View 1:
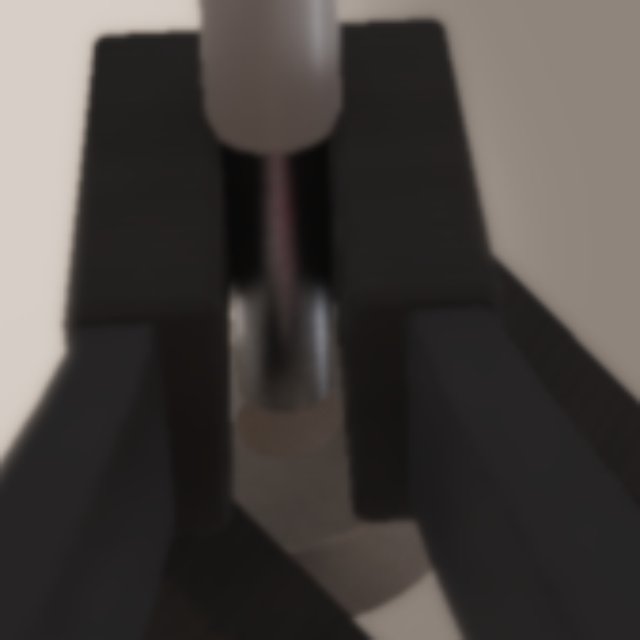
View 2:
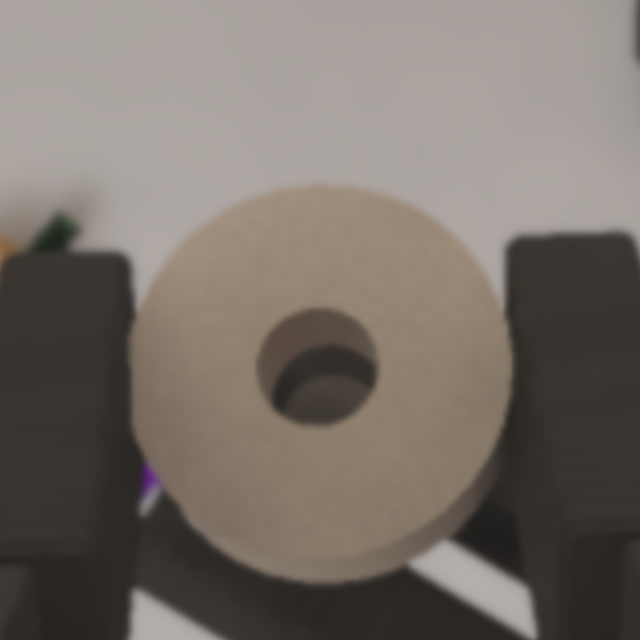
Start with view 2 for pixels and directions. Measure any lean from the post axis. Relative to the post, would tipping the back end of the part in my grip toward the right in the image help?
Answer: Yes
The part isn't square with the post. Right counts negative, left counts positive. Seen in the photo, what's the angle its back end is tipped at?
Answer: 5°
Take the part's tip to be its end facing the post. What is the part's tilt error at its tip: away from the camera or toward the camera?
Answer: The tip is off by 6° away from the camera.
